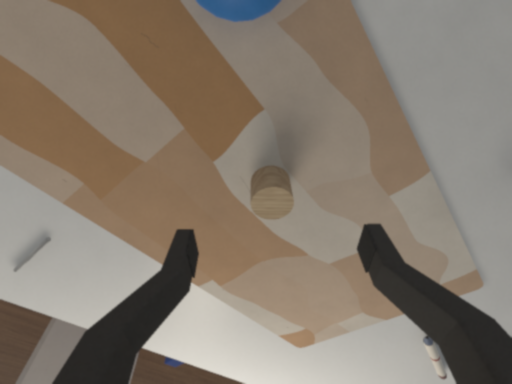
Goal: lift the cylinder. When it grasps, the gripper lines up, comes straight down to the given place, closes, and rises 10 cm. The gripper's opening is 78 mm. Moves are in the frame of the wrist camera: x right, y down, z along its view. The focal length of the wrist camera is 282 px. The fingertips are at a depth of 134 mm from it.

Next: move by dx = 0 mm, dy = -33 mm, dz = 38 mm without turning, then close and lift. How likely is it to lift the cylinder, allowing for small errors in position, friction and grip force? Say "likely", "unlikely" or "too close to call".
too close to call

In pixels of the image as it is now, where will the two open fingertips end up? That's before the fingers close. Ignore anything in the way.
(209, 176) and (337, 172)

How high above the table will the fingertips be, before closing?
9 mm
